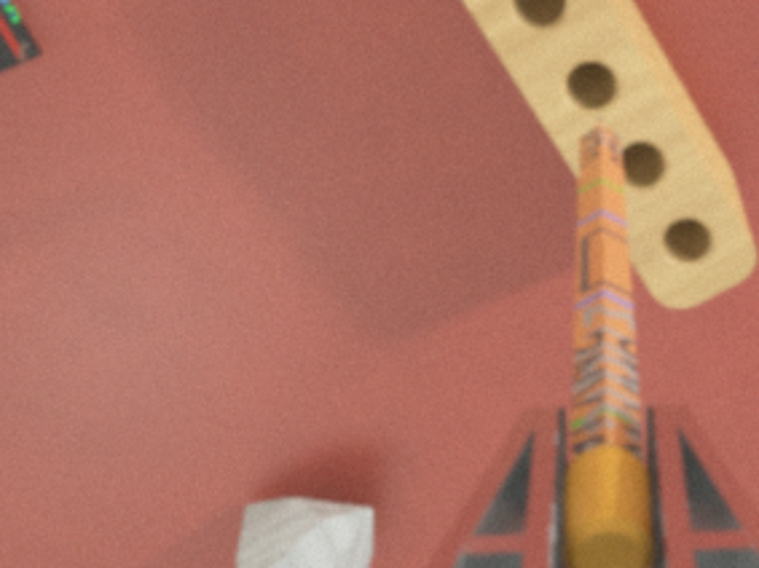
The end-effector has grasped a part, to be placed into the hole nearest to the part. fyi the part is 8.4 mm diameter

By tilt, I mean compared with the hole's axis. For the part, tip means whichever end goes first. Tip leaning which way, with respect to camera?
Away from the camera.
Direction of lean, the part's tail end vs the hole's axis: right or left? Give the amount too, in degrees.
1° left
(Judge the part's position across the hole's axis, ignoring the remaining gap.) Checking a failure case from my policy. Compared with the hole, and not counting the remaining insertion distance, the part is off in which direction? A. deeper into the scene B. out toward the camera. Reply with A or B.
A
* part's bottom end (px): x=599, y=118
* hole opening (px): x=591, y=87
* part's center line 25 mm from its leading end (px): x=600, y=160
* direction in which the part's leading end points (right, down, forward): [-0.01, -0.35, 0.94]
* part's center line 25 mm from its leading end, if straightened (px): x=602, y=168
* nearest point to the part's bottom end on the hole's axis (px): x=592, y=114
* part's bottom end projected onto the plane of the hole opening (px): x=597, y=91
